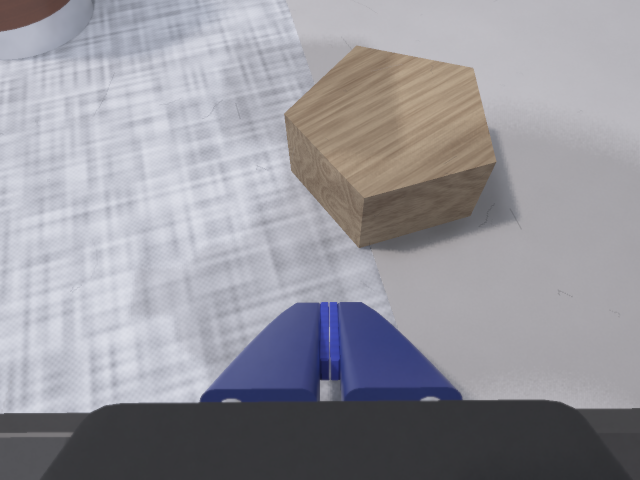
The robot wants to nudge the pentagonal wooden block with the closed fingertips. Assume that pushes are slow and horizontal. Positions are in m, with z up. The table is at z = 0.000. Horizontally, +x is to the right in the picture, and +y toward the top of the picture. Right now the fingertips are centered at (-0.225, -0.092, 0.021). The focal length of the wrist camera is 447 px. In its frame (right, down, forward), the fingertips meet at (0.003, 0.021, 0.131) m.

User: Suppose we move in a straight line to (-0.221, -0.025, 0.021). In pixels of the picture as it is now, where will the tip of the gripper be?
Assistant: (339, 140)

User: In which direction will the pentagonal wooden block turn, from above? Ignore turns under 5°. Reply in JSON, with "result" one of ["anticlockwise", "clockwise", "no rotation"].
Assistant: {"result": "clockwise"}
